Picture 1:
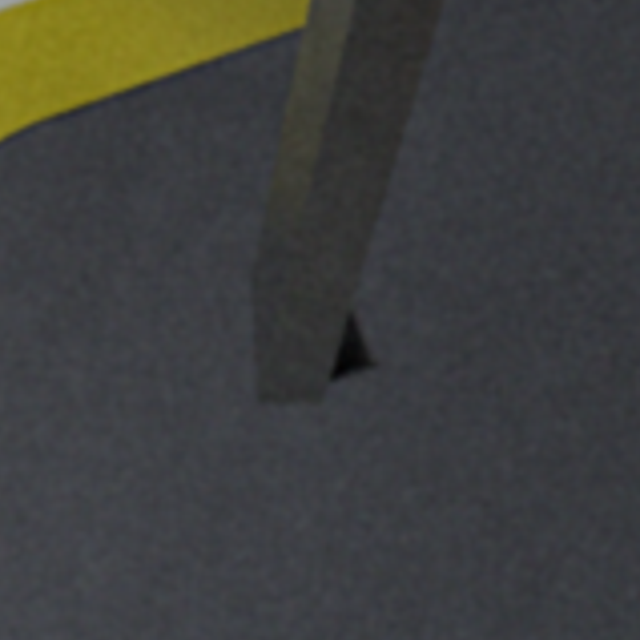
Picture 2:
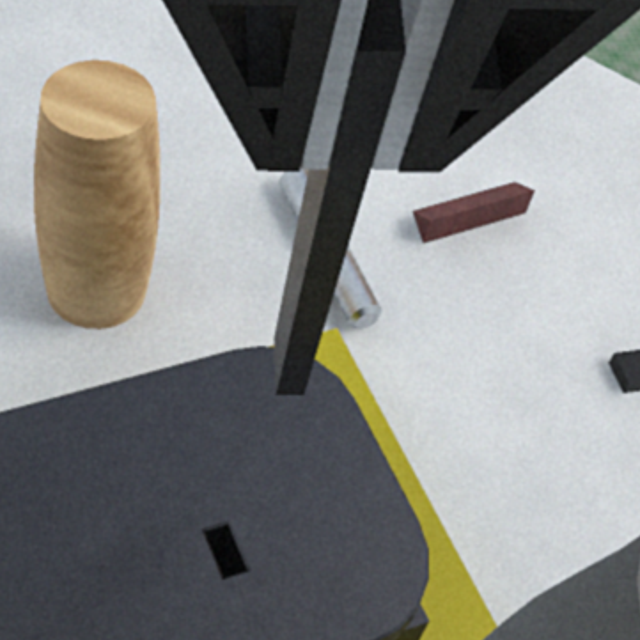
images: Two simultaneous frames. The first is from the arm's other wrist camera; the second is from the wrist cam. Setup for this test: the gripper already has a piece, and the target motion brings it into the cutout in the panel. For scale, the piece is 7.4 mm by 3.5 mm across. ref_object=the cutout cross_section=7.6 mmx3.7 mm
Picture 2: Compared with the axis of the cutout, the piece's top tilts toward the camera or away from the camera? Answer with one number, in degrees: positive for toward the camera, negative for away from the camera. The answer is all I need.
13.4
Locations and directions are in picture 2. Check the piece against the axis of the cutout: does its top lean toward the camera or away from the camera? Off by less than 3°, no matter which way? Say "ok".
Toward
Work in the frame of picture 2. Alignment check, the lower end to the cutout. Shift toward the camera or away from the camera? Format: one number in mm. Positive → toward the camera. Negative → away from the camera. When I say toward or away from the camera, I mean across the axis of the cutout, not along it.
7.3
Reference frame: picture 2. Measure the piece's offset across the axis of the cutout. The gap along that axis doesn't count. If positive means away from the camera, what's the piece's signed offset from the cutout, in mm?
+7.3 mm
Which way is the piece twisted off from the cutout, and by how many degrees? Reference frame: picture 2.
Clockwise, 19.4°
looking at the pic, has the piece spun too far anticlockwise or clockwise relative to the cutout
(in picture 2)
clockwise
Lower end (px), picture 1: (286, 339)
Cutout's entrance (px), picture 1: (326, 318)
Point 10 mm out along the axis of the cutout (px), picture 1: (336, 295)
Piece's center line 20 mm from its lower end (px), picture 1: (325, 186)
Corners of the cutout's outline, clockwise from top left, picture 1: (279, 274), (331, 255), (372, 362), (320, 381)
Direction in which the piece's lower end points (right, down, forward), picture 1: [-0.05, 0.43, 0.90]
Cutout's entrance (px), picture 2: (226, 549)
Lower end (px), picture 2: (288, 367)
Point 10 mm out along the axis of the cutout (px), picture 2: (232, 516)
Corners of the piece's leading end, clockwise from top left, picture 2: (273, 339), (301, 339), (304, 395), (275, 395)
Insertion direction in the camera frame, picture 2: [-0.09, 0.62, 0.78]
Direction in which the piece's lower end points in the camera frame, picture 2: [-0.05, 0.43, 0.90]
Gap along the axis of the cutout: 36.3 mm
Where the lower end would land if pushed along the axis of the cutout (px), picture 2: (256, 509)
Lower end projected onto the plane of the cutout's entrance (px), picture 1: (258, 414)
